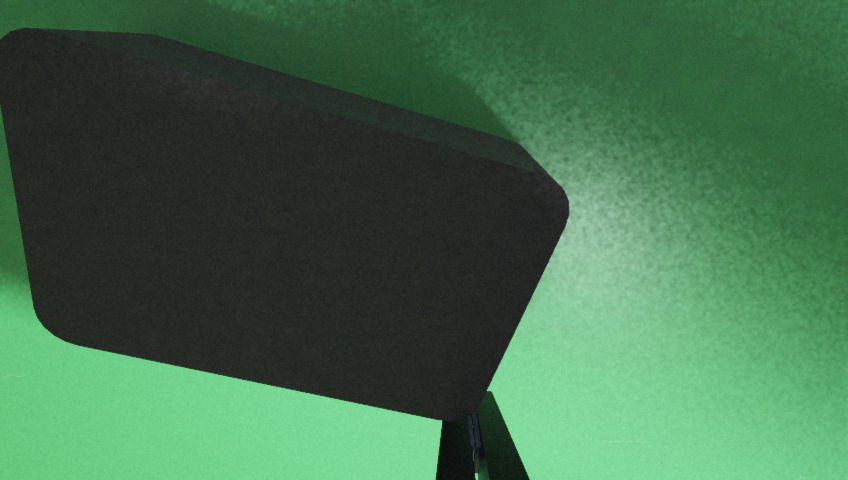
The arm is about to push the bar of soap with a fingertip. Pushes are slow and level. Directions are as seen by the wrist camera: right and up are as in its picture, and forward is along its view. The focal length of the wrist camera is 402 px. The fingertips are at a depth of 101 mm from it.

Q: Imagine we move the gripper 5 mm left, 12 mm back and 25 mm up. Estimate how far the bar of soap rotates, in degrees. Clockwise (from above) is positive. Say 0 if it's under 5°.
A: -19
